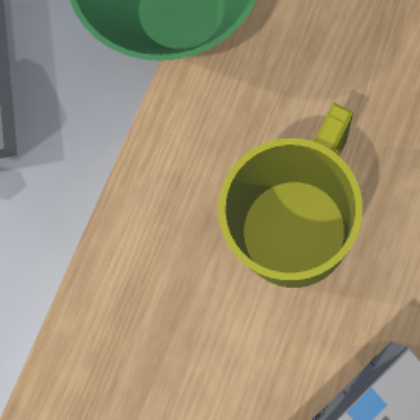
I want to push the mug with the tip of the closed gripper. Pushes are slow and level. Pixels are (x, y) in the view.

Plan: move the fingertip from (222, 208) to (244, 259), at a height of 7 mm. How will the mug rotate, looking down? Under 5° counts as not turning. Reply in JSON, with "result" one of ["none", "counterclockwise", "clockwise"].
{"result": "counterclockwise"}

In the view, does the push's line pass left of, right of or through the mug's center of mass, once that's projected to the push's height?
Left of it

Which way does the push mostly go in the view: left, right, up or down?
down
